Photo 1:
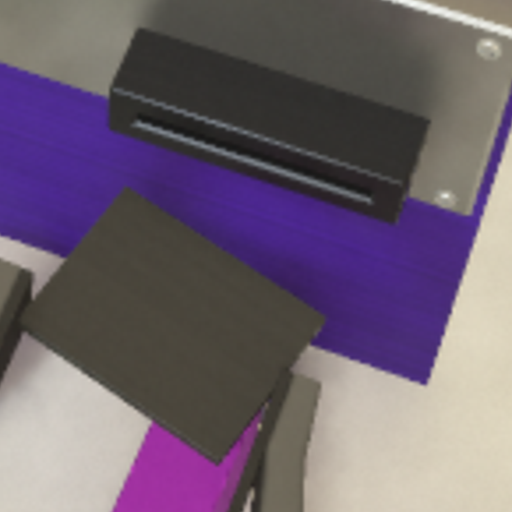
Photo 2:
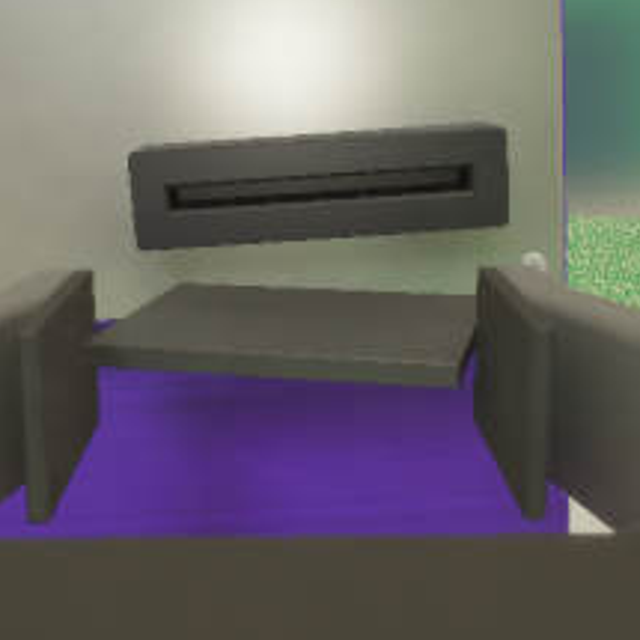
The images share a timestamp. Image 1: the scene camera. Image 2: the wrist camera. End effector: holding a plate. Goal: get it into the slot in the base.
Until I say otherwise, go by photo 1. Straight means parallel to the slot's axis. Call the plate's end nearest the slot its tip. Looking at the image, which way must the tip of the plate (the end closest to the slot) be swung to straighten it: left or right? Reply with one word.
left
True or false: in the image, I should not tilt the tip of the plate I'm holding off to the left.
False
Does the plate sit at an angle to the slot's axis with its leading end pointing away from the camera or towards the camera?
towards
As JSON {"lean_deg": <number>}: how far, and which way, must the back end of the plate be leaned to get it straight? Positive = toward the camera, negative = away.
{"lean_deg": 2.7}
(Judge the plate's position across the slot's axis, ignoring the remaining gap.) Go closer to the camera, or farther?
Closer.
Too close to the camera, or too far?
Too far.
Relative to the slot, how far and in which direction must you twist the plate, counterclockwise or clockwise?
Twist it 3.3° counterclockwise.
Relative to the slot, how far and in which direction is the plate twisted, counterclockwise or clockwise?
It's twisted 3.3° clockwise.
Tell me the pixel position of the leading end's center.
(224, 253)
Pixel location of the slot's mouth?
(251, 157)
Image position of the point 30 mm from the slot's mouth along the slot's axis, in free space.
(198, 287)
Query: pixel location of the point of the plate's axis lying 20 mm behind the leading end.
(164, 328)
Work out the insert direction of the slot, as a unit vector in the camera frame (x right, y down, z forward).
[0.41, -0.78, 0.48]
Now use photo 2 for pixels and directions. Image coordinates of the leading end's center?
(329, 299)
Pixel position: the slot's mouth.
(319, 190)
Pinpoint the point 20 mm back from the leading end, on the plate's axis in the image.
(296, 332)
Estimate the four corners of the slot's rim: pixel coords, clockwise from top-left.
(168, 188), (470, 168), (470, 191), (170, 211)
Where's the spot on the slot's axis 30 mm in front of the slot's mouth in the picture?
(325, 214)
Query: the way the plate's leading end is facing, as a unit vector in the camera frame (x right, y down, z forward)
[0.25, -0.27, 0.93]
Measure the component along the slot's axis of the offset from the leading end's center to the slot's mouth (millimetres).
13.8
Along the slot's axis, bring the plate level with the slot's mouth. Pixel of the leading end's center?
(326, 282)
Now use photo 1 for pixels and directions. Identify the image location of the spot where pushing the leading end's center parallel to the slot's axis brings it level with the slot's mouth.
(247, 195)
